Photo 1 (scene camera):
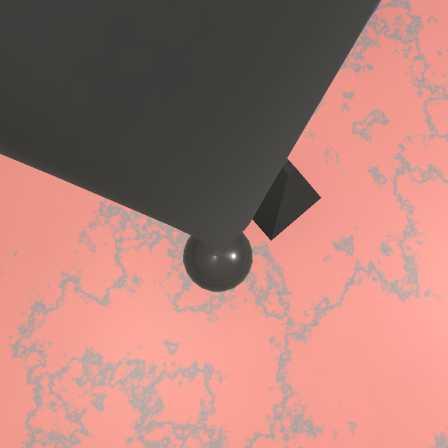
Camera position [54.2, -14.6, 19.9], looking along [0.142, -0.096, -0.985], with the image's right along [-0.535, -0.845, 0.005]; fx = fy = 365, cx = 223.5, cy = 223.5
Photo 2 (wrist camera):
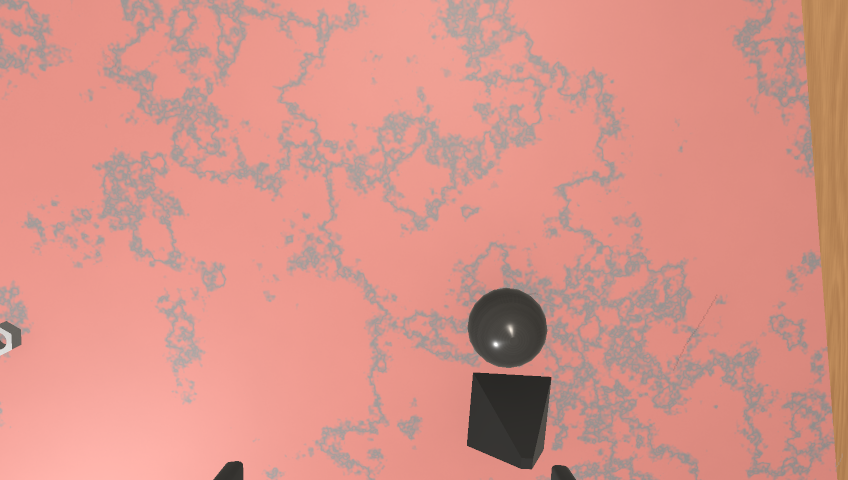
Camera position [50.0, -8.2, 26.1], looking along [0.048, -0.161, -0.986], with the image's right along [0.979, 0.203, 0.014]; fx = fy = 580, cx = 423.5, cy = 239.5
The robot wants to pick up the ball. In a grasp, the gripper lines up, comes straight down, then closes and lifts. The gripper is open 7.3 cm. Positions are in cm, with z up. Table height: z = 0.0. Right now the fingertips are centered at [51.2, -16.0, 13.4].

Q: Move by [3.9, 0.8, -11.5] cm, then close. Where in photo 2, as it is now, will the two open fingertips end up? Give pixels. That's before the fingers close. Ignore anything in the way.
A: [412, 323] and [580, 326]

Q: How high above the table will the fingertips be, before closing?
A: 2.0 cm

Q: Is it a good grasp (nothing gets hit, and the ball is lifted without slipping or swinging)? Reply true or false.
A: true
